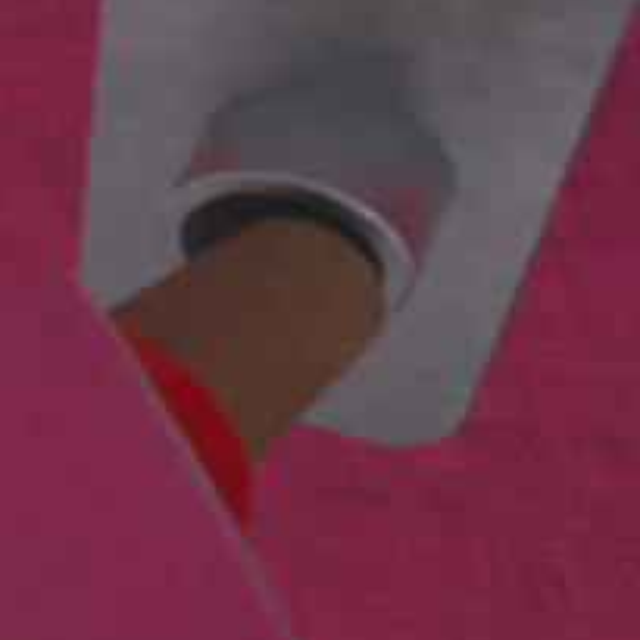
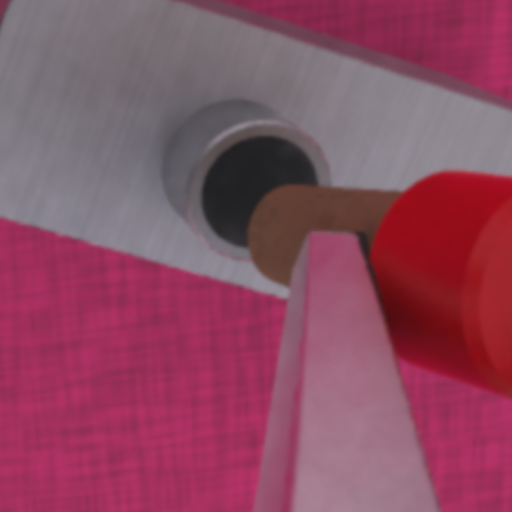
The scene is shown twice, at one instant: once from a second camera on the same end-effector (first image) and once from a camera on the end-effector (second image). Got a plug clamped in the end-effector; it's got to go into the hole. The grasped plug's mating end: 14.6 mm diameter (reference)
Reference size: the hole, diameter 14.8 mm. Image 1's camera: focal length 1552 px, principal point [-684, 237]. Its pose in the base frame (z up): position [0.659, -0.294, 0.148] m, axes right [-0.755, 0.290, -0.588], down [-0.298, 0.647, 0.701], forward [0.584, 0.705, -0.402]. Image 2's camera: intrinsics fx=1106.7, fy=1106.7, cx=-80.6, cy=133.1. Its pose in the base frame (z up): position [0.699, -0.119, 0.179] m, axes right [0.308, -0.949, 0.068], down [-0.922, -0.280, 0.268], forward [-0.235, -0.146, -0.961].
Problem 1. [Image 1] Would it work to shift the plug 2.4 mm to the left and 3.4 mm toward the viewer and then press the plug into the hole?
No. That move goes the wrong way. Tilt the plug's back end 17° to the right and 11° away from the viewer, pivoting on its tip. Shift the plug 2.4 mm to the left and 3.4 mm away from the viewer. Then guide it straight in.

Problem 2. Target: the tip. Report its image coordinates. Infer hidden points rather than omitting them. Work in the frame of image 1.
[302, 288]

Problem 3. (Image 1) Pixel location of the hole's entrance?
[278, 257]

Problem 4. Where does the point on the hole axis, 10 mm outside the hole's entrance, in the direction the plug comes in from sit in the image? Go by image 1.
[235, 347]

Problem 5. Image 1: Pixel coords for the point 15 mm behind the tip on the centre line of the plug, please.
[185, 379]

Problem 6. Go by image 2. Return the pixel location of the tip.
[289, 234]

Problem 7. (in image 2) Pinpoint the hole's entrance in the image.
[259, 192]

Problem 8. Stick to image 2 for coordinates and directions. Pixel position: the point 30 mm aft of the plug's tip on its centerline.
[498, 282]

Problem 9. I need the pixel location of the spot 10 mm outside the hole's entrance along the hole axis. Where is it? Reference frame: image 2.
[291, 220]

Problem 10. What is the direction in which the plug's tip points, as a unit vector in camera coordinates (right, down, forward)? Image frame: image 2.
[-0.35, -0.07, 0.93]

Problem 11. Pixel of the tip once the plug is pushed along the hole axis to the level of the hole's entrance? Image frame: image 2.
[273, 220]

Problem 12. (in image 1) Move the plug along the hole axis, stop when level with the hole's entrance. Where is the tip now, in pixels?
[323, 243]

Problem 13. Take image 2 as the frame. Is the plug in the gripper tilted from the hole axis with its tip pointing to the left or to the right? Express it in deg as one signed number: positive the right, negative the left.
-17

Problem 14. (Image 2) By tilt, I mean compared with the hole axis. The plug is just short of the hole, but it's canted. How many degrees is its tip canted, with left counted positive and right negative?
+17°
